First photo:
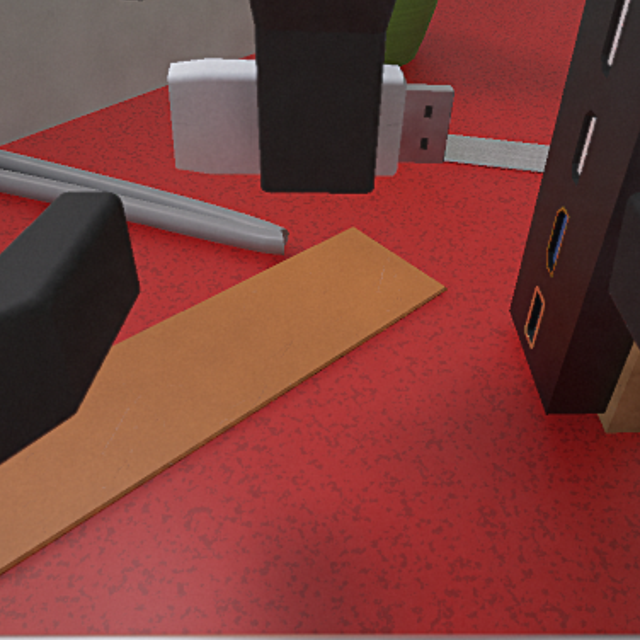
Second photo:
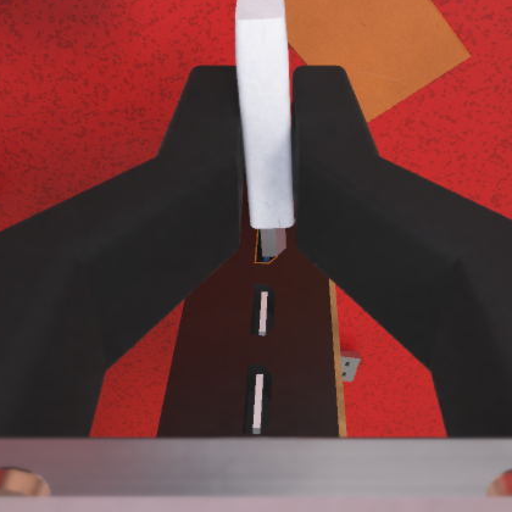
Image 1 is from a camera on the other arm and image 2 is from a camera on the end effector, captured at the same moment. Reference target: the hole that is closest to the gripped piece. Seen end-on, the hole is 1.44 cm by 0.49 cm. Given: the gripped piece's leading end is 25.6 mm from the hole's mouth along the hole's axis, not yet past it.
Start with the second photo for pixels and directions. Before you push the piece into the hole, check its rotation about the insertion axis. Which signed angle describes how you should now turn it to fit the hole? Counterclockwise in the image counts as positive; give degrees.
-2°
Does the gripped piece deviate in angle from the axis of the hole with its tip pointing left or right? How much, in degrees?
3 deg right
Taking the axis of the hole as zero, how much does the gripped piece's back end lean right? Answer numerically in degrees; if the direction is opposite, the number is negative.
-3
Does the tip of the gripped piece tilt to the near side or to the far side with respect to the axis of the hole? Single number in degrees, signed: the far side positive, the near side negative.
1
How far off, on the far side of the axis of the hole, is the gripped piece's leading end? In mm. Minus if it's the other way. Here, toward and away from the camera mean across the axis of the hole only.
-3
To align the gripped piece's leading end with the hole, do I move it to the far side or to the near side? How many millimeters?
3 mm to the far side
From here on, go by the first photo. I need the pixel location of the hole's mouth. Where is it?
(582, 146)
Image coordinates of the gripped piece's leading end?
(446, 123)
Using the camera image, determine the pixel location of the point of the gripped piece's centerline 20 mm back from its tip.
(337, 120)
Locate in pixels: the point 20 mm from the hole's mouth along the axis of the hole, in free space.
(476, 144)
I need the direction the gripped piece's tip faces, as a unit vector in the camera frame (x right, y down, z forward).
[0.99, -0.01, 0.16]
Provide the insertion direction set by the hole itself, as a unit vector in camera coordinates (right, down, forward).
[0.99, 0.00, 0.11]
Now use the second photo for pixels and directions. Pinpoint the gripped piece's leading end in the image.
(274, 231)
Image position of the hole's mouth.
(263, 308)
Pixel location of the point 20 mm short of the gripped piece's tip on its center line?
(269, 148)
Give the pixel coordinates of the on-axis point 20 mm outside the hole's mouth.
(263, 242)
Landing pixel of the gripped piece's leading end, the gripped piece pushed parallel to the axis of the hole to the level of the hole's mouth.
(273, 319)
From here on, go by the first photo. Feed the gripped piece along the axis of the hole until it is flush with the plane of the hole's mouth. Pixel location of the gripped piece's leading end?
(582, 126)
